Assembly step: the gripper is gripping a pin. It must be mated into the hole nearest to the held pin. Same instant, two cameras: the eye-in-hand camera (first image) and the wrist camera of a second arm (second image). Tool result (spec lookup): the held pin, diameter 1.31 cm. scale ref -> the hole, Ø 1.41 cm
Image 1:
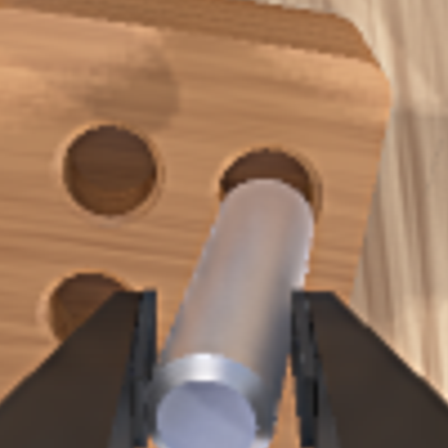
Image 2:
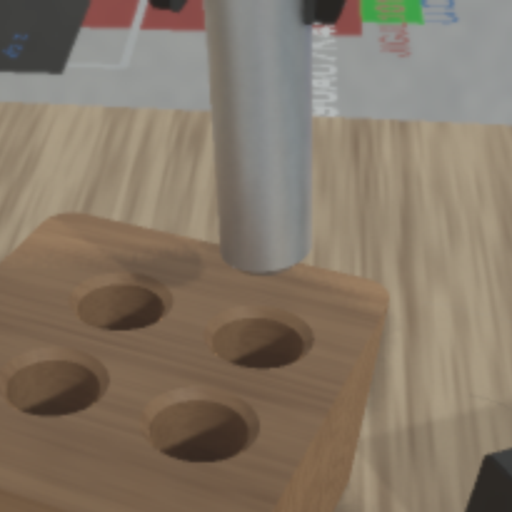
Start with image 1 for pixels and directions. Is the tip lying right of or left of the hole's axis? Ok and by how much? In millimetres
0.2 mm left
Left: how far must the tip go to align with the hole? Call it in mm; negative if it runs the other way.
-0.2
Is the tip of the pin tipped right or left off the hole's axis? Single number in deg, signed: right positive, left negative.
8
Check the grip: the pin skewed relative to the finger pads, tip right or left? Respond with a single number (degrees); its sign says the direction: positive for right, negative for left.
8
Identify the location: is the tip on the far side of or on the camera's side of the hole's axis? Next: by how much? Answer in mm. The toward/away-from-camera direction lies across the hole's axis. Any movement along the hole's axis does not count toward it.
0.9 mm to the camera's side
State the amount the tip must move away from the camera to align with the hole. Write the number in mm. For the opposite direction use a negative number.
0.9
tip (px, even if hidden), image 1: [266, 220]
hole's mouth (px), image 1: [266, 197]
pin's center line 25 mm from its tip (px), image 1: [245, 293]
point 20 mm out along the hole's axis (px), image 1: [271, 245]
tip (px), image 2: [266, 258]
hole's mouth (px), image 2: [258, 335]
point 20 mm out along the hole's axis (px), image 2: [273, 214]
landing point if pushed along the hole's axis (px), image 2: [257, 332]
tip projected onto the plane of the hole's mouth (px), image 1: [263, 191]
